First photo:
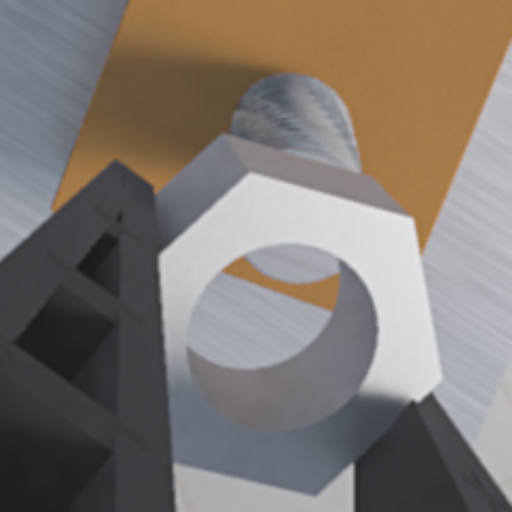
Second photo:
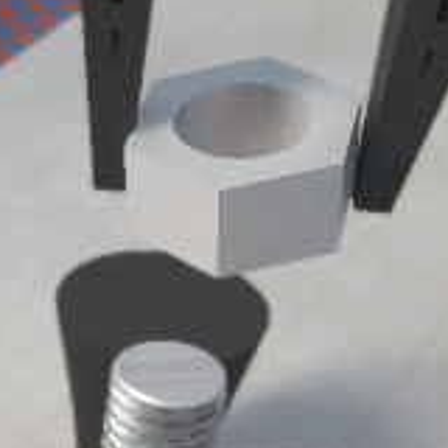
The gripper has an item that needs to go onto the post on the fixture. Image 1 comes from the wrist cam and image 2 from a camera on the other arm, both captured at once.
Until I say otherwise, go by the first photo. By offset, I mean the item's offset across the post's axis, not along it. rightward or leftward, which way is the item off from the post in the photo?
leftward
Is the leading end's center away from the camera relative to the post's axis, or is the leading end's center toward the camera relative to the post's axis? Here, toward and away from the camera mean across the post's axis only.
Toward
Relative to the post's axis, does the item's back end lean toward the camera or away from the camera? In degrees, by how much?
Toward, 1 degree
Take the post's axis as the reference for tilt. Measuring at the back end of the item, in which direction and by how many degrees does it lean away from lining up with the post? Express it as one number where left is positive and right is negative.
-11°
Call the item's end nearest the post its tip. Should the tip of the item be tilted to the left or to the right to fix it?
The tip should be tilted to the right.
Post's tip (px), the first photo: [299, 217]
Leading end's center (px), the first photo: [252, 283]
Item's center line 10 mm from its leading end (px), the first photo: [274, 322]
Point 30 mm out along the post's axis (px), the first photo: [312, 326]
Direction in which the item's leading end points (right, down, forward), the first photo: [-0.18, -0.14, 0.97]
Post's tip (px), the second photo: [170, 370]
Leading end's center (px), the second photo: [240, 208]
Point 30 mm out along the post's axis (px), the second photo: [201, 179]
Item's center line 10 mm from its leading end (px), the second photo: [242, 144]
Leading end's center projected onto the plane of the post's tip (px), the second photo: [212, 369]
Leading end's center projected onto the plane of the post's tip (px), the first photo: [251, 197]
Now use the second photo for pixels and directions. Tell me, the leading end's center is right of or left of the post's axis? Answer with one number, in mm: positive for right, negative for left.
5.4
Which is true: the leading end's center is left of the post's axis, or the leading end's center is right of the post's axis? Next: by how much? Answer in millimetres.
Right, 5.4 mm
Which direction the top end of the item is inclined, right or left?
It is inclined to the left.
